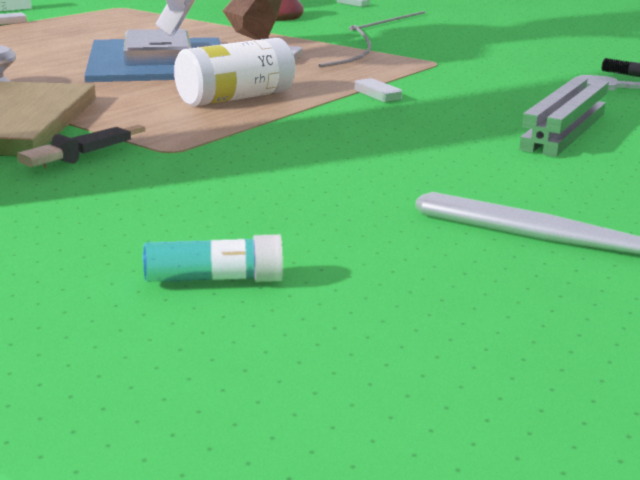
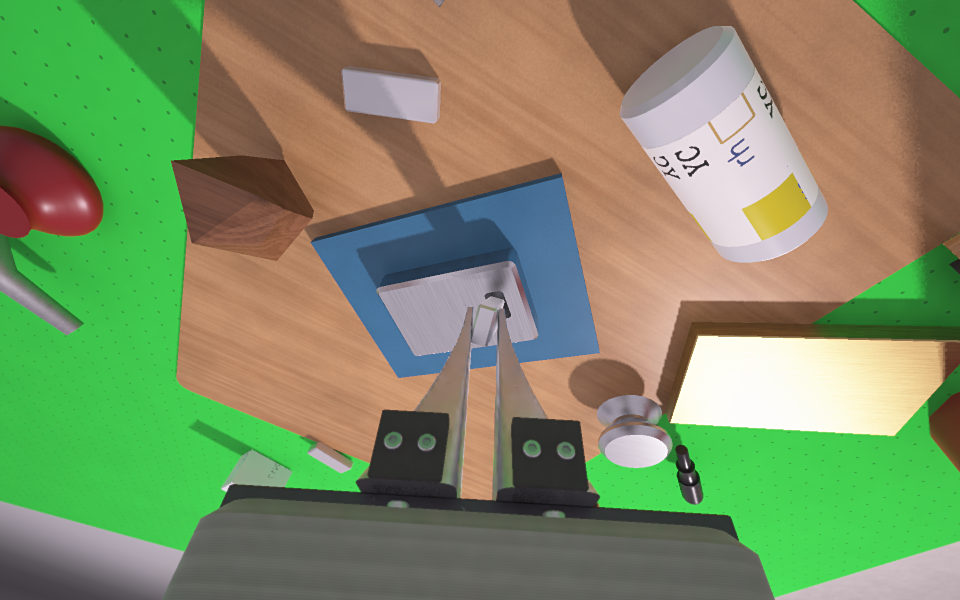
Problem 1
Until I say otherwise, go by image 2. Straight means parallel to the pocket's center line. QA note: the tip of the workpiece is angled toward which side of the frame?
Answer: Right

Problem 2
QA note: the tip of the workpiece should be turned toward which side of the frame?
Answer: Left

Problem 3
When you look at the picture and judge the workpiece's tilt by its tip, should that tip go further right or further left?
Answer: The tip should go further left.

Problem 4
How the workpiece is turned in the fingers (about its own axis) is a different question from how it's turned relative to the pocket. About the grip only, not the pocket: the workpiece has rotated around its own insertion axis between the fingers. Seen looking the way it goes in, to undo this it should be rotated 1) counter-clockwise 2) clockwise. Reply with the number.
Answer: 1

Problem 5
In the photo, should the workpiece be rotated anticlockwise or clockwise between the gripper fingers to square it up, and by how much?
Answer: It should be rotated 13° anticlockwise between the fingers.

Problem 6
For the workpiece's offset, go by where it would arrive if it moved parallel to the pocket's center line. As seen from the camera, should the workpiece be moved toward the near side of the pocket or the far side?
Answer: far

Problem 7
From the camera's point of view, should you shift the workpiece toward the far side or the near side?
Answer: The far side

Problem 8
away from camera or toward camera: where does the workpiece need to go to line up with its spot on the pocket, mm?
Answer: away from camera, 2.8 mm

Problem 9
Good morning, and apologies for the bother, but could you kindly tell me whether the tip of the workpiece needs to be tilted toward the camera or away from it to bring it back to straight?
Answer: Toward

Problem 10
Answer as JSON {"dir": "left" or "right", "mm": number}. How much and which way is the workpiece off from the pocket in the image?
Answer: {"dir": "left", "mm": 1.6}

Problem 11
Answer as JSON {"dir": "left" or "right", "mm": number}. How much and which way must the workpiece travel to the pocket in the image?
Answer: {"dir": "right", "mm": 1.6}

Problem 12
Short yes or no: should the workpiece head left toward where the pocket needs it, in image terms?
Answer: No

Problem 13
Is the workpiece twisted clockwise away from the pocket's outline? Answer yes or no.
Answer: Yes

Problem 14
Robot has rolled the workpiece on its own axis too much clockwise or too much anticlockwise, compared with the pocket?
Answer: clockwise

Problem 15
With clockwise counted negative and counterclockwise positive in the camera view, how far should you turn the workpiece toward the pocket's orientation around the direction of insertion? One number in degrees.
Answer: +29°
